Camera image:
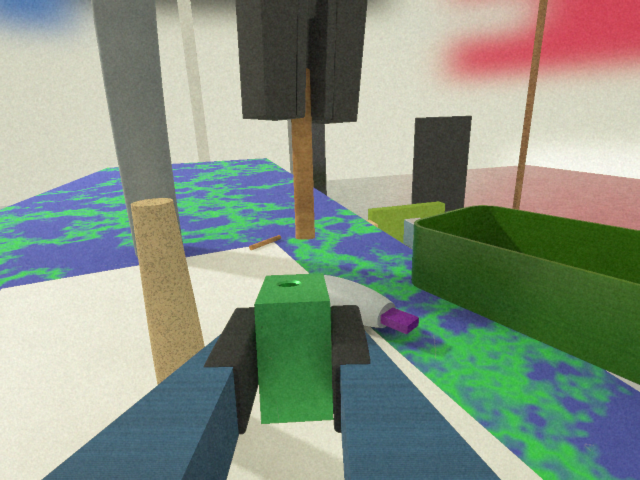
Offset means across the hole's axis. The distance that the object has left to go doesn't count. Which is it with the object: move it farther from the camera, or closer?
Move it closer to the camera, 4.6 mm.
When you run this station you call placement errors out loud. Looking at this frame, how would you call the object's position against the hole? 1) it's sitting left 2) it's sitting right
2
